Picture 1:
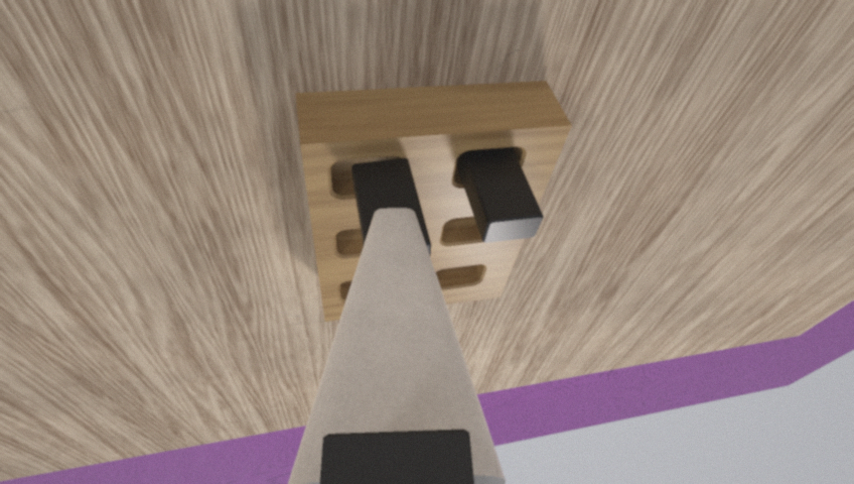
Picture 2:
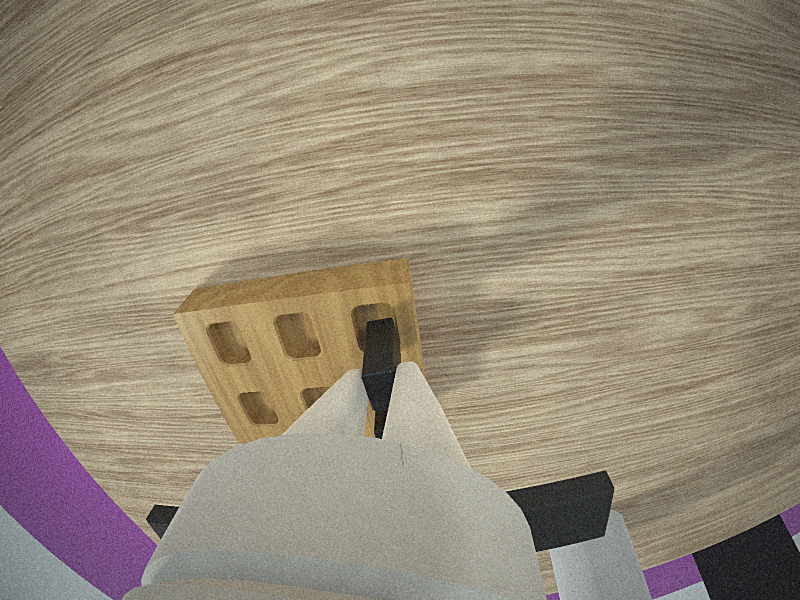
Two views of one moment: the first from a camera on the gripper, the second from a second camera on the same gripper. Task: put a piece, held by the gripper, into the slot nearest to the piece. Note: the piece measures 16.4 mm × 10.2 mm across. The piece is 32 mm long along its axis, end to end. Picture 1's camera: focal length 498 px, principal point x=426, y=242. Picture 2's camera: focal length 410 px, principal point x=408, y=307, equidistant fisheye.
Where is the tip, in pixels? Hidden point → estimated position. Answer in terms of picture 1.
x=380, y=172
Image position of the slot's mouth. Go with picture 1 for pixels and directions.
x=367, y=178
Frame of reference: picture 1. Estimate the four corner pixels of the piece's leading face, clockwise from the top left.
x=352, y=163, x=406, y=157, x=406, y=180, x=355, y=186
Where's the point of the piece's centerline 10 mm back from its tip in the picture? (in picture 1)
x=385, y=197
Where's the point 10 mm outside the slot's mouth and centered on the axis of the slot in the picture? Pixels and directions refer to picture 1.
x=372, y=204
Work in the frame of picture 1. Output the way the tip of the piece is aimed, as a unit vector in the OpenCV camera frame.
[-0.21, -0.78, 0.59]
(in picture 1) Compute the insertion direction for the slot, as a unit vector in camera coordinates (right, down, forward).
[-0.21, -0.79, 0.57]
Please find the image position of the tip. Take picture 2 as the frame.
x=383, y=336
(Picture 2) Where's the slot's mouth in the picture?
x=376, y=329
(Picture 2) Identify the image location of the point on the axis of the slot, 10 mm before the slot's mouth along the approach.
x=374, y=344
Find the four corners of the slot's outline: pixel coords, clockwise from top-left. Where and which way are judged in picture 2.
x=351, y=307, x=391, y=302, x=399, y=349, x=362, y=353
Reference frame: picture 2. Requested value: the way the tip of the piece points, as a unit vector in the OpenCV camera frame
[-0.03, -0.50, 0.87]
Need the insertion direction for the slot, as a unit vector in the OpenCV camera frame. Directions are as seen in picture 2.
[-0.01, -0.51, 0.86]
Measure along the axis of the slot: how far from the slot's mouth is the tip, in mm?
0.3 mm
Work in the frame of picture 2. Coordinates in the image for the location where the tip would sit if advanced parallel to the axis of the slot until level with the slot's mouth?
x=383, y=336
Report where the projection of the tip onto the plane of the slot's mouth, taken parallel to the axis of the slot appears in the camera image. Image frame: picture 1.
x=380, y=171
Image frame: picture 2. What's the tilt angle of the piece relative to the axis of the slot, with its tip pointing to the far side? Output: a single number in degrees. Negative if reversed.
+1
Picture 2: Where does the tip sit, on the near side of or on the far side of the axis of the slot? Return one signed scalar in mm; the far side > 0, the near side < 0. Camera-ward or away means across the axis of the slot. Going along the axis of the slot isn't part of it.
+3.0
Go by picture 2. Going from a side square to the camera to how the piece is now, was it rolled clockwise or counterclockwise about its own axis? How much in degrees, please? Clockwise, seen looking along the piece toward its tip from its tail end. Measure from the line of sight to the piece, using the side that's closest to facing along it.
counterclockwise, 14°
